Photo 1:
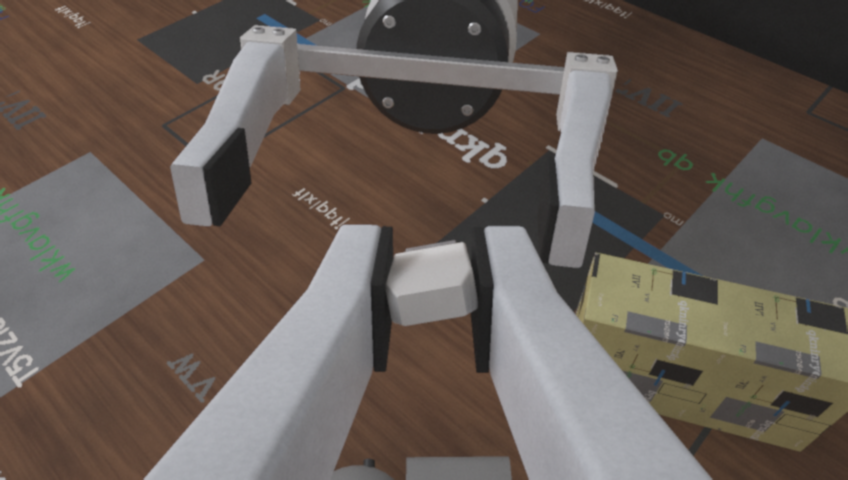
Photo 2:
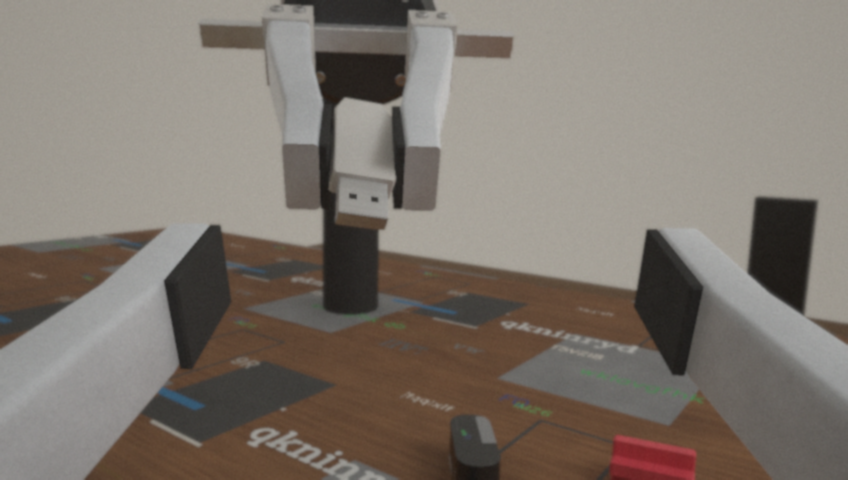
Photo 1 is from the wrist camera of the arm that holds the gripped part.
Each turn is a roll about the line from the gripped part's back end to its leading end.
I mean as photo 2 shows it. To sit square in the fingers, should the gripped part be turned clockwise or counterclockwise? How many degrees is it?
counterclockwise, 11°

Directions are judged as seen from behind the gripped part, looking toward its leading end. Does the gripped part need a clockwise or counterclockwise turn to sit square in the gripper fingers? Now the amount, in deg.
clockwise, 11°
